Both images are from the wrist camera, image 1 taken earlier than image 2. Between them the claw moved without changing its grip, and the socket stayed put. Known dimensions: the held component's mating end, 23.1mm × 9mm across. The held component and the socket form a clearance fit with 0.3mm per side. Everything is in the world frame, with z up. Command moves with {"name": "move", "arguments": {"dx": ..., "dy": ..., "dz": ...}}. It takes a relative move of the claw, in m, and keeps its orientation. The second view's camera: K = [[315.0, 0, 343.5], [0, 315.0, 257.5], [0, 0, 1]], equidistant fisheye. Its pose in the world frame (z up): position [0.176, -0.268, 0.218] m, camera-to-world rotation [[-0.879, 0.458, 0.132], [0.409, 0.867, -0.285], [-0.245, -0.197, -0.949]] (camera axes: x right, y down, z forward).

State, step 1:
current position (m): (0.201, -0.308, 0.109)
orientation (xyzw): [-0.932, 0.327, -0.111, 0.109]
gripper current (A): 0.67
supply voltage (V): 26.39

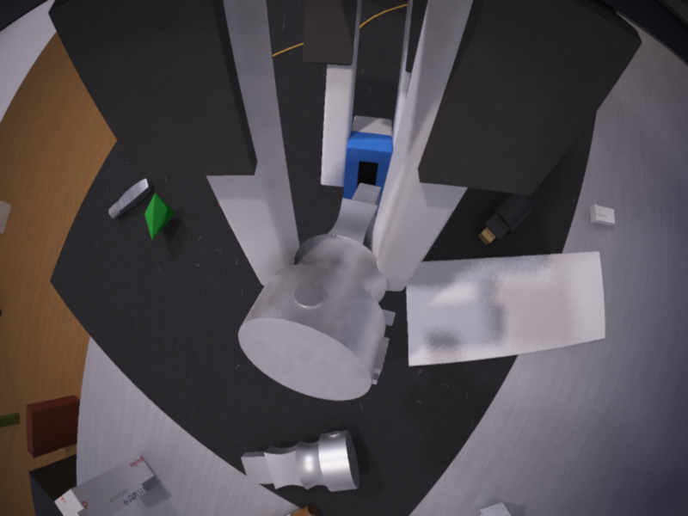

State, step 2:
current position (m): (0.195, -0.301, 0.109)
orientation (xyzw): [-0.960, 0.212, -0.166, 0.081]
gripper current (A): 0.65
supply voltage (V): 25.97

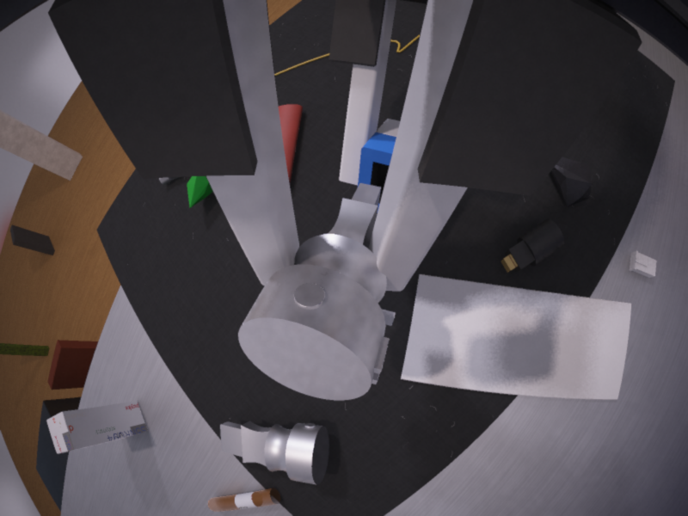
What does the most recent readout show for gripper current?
0.65 A
